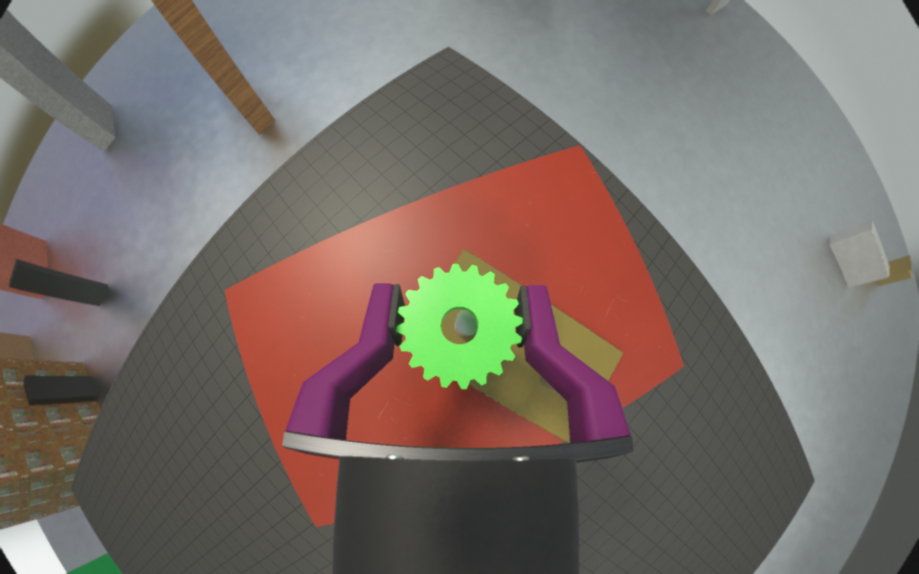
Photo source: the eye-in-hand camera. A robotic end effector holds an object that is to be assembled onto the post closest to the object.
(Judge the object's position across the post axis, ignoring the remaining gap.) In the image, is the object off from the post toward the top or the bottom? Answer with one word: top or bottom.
bottom
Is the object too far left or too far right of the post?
left
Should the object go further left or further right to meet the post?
right
